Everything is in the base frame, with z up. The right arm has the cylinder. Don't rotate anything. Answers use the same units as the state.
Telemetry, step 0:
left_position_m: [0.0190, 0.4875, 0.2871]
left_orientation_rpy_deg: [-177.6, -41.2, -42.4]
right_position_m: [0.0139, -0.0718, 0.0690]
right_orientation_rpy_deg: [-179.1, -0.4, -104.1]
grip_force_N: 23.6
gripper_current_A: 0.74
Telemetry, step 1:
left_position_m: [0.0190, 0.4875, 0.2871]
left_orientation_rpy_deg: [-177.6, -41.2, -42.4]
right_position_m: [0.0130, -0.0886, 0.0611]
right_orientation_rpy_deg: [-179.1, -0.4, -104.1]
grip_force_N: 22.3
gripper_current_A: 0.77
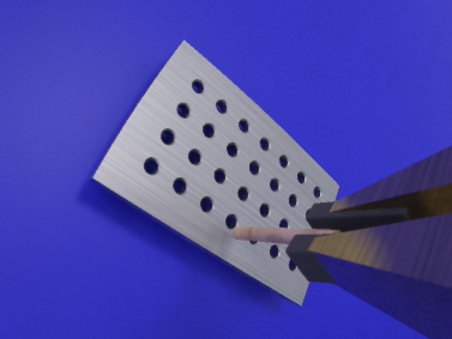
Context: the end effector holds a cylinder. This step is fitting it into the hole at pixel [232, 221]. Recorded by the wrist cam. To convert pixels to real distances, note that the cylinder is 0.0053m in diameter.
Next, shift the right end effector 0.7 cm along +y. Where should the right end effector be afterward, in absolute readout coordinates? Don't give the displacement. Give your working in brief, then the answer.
Now at [0.0130, -0.0886, 0.0611]
Move by [0.0000, 0.0070, 0.0000]
x: 0.0130 + 0.0000 = 0.0130
y: -0.0886 + 0.0070 = -0.0816
z: 0.0611 + 0.0000 = 0.0611
Answer: [0.0130, -0.0816, 0.0611]
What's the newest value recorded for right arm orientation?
[-179.1, -0.4, -104.1]
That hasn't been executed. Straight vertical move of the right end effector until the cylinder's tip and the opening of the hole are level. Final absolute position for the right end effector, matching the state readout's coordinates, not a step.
[0.0130, -0.0886, 0.0556]
